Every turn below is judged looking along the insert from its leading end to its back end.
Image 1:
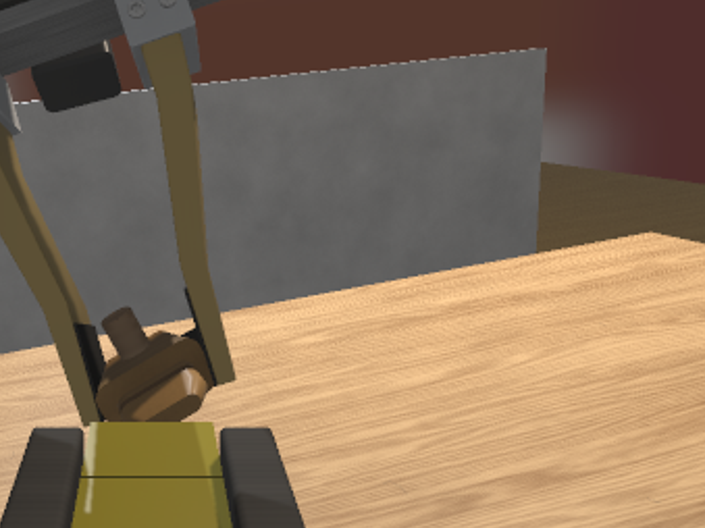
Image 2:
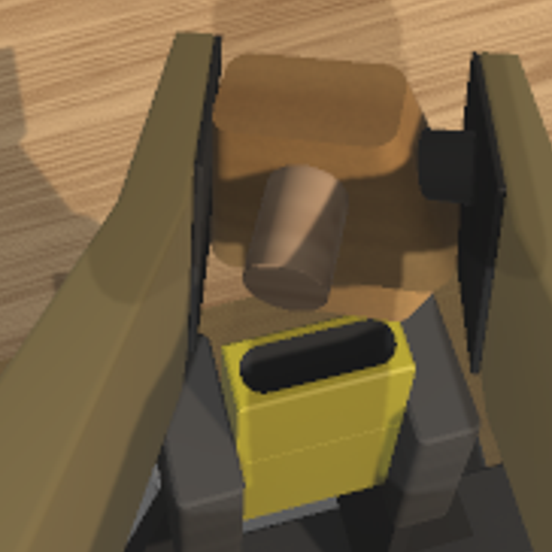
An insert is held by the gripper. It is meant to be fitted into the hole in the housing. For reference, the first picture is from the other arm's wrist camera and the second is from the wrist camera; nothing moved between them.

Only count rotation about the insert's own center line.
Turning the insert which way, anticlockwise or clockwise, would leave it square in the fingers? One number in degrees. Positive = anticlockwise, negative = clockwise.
-10
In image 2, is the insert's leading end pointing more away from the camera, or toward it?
away
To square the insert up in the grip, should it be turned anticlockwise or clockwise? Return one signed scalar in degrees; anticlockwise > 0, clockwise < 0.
-10
